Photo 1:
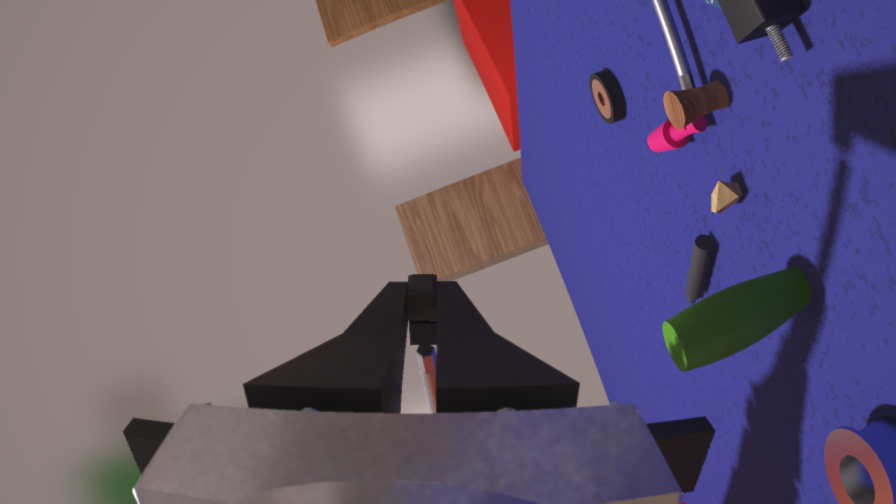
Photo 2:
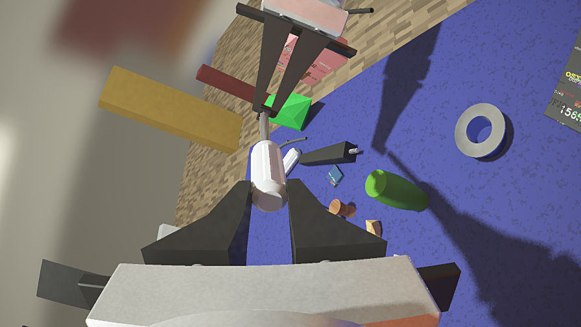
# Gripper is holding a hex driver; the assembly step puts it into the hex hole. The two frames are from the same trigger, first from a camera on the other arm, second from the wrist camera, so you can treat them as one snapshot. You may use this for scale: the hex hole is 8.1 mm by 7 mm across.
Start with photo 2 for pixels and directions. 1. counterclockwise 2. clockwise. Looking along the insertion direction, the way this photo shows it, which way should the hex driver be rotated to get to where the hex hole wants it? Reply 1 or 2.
2
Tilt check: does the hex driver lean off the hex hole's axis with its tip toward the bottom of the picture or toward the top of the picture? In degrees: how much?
up, 8°
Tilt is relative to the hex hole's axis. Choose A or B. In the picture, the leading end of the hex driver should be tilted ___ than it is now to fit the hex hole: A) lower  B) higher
A
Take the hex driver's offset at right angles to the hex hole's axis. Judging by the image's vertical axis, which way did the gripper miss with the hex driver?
Up
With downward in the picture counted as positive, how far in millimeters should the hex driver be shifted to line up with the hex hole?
+1 mm
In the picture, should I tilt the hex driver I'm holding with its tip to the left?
No
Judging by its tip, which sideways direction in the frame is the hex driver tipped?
Left
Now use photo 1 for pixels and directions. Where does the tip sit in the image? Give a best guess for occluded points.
[424, 349]
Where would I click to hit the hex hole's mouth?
[424, 334]
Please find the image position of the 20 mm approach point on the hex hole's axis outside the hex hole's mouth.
[426, 372]
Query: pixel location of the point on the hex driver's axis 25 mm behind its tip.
[433, 388]
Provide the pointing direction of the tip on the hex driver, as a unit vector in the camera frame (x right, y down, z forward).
[-0.11, -0.76, -0.64]
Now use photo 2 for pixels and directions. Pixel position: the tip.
[263, 115]
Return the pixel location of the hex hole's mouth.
[263, 115]
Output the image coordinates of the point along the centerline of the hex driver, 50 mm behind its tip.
[265, 139]
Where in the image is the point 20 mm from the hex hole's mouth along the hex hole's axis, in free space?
[262, 120]
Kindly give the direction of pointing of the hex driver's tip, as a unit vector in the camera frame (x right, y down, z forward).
[-0.10, -0.47, 0.88]
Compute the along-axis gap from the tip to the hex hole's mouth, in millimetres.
6 mm
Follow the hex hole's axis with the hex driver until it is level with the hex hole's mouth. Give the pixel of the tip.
[264, 114]
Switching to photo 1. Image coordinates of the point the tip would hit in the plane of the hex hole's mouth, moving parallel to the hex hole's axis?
[424, 337]
